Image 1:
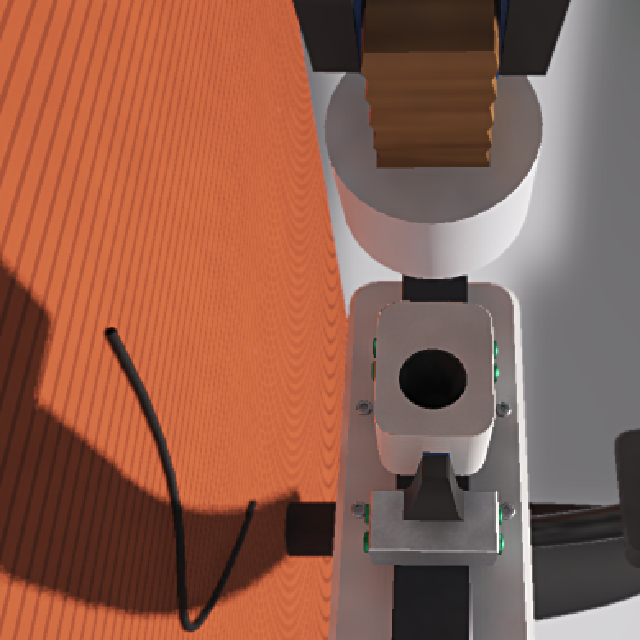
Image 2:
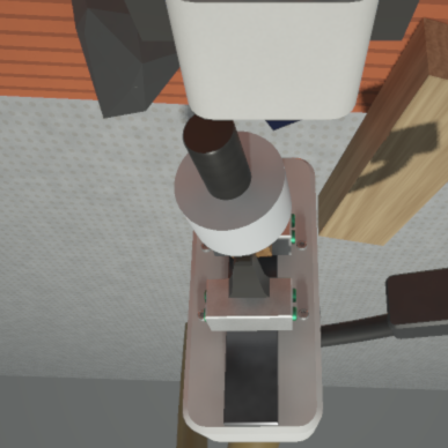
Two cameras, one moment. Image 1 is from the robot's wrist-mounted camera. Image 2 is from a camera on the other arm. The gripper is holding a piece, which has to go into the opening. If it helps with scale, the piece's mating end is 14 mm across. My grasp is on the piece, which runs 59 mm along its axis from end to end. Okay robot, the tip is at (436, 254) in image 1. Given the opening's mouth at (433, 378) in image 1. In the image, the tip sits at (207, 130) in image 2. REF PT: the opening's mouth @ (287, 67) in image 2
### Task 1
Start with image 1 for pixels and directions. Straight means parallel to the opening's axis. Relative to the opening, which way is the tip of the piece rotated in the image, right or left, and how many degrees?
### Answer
Right, 2 degrees

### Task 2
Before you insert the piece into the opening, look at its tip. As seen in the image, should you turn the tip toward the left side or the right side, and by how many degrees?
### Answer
The left side, 2 degrees

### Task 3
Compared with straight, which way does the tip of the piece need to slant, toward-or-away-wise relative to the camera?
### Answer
Toward the camera

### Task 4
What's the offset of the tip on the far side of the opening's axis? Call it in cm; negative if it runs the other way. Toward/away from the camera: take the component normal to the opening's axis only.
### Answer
+1.94

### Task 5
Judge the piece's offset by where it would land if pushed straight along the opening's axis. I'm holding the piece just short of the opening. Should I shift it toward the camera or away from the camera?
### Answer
I should shift it toward the camera.
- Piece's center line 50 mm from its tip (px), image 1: (431, 62)
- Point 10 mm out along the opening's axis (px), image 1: (433, 355)
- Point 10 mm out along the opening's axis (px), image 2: (285, 103)
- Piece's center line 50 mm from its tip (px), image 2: (248, 226)
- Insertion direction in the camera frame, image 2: [0.00, -0.30, -0.95]
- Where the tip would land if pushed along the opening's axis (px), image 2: (196, 68)
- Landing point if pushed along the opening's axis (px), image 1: (435, 306)

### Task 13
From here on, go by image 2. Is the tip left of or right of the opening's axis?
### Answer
Left
